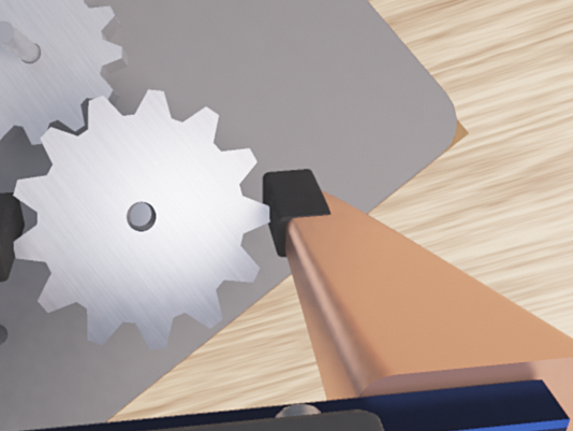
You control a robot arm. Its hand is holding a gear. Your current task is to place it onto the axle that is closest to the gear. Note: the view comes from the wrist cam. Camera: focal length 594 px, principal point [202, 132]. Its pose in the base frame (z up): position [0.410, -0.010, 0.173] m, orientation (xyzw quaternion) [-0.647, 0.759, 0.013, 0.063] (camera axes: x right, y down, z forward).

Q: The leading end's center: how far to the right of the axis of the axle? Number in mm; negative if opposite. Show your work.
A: Leading end at [144, 215], axle at [139, 213]
Gap along the axis ≈ 9.2 mm
Pushed straight on, it lands at [150, 214]
Its miss has a component of 11.0 px to the right
Scale that way ≈ 4.63 px/mm
Offset = 11.0 / 4.63 = 2.4 mm
Answer: 2.4

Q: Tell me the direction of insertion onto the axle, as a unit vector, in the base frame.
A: [-0.04, 0.08, -1.00]

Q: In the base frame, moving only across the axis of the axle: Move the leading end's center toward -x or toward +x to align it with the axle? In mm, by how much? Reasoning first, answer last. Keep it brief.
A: Move to the right ≈ -2.4 mm, along [-0.15, -0.99, -0.07]
Move toward the bottom of the picture ≈ -0.2 mm, along [-0.99, 0.15, 0.06]
x: -2.4 × -0.15 + -0.2 × -0.99 = 0.6 mm
Answer: +x, 0.6 mm

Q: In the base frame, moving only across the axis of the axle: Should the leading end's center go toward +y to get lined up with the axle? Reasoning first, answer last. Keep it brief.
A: Move to the right ≈ -2.4 mm, along [-0.15, -0.99, -0.07]
Move toward the bottom of the picture ≈ -0.2 mm, along [-0.99, 0.15, 0.06]
y: -2.4 × -0.99 + -0.2 × 0.15 = 2.3 mm
Answer: Yes

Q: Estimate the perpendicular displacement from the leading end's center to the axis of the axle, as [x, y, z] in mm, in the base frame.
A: [0.6, 2.3, 0.2]

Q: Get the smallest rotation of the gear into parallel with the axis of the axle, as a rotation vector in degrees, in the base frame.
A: [-5, 0, 0]

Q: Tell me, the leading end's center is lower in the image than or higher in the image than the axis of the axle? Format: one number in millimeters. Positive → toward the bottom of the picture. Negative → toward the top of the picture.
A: 0.2
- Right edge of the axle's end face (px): [151, 213]
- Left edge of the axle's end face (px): [127, 213]
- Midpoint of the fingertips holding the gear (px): [143, 199]
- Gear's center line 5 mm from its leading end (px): [142, 216]
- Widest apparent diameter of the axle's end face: 24 px
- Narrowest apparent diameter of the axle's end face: 24 px
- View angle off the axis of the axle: 8°
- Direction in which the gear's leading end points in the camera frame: [-0.04, 0.12, 0.99]
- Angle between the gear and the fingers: 34°
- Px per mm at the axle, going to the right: 4.6
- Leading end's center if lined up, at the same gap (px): [132, 214]
